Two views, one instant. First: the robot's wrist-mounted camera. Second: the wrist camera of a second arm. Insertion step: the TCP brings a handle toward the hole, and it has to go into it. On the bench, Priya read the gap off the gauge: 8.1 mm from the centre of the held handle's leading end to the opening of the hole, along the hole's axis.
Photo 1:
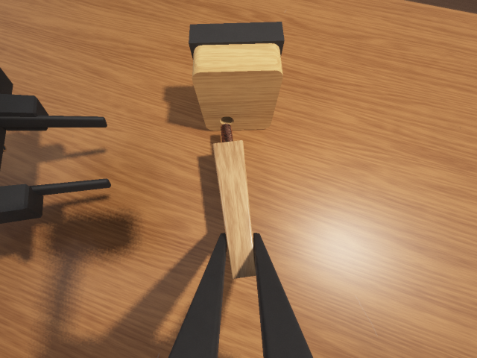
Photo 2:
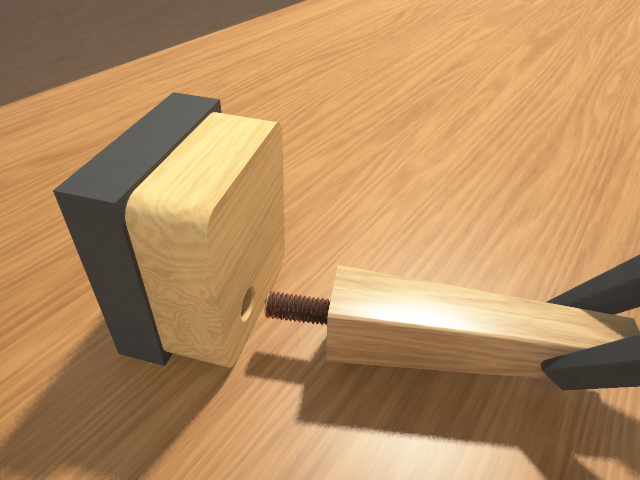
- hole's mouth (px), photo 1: (226, 120)
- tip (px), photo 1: (225, 126)
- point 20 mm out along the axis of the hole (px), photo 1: (227, 139)
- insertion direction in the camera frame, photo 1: [-0.03, -0.95, 0.31]
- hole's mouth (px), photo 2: (248, 303)
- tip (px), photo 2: (267, 304)
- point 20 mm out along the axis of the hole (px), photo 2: (300, 315)
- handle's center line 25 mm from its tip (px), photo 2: (336, 313)
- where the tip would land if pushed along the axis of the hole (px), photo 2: (246, 299)
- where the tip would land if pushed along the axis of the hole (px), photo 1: (225, 118)

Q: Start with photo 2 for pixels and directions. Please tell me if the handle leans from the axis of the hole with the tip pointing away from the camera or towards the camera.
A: towards

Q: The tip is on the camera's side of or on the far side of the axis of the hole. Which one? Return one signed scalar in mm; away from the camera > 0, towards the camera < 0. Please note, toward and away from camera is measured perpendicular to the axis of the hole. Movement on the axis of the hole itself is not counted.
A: -3.0

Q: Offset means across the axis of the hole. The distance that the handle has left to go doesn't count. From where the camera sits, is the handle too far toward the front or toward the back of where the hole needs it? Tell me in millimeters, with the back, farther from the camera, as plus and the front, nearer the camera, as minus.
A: -3.0 mm

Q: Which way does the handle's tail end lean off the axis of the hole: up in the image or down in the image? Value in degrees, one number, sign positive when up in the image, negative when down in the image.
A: 5

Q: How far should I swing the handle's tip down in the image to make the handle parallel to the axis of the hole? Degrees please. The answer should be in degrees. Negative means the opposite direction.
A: -5

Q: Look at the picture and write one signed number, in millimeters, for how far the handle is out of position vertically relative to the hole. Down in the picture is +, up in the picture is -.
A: -1.3 mm

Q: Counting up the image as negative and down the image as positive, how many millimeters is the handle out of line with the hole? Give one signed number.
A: -1.3 mm

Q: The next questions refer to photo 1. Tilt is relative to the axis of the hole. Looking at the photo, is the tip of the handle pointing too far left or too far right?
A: It's pointing too far left.

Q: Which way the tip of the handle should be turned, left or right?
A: It should be turned to the right.
